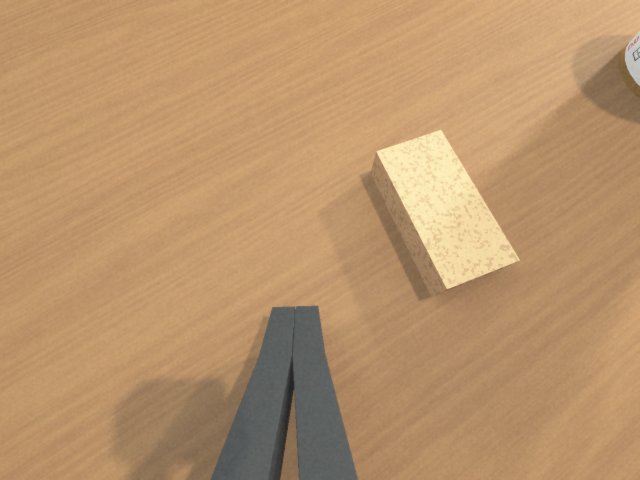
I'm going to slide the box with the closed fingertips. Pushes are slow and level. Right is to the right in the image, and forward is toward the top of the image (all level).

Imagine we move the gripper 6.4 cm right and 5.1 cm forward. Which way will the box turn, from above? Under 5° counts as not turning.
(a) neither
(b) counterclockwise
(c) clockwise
a

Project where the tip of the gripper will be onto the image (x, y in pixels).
(429, 212)

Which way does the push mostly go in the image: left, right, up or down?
right

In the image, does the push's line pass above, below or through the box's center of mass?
Through it

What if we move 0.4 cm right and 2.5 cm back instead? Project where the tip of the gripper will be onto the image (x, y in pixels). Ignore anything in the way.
(305, 383)

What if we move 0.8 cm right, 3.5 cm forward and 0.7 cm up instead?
(315, 239)

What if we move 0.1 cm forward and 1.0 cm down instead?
(297, 321)

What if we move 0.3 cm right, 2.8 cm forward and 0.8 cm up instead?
(302, 252)

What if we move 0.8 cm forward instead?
(295, 301)
